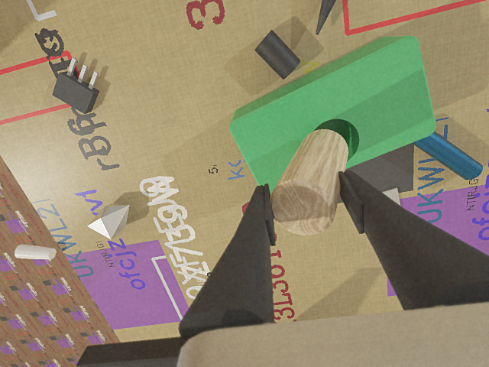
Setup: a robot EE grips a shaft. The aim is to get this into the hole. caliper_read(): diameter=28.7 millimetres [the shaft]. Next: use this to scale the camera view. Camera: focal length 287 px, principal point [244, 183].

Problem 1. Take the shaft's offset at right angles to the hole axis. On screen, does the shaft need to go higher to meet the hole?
Yes
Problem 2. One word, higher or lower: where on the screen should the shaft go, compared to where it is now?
higher
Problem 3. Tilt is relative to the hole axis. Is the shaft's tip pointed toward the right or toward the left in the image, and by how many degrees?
Toward the right, 19°
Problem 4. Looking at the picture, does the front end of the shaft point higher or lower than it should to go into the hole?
higher
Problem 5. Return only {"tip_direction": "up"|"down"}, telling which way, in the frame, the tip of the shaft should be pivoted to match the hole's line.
{"tip_direction": "down"}
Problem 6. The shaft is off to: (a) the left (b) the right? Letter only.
a
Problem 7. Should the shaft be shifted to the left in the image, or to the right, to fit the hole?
It should be shifted to the right.
